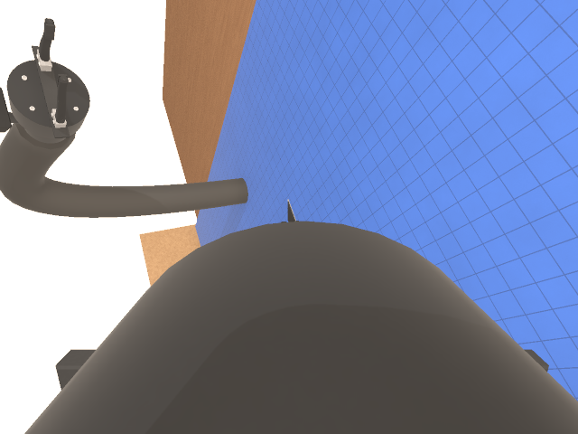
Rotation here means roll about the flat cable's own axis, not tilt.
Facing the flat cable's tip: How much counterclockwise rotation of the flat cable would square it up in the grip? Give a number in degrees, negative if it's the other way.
19.0
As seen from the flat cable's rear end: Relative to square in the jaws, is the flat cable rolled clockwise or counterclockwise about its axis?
Counterclockwise
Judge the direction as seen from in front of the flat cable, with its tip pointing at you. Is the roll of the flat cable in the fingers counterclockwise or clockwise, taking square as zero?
Clockwise
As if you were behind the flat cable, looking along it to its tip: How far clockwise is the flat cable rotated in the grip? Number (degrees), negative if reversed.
-19.0
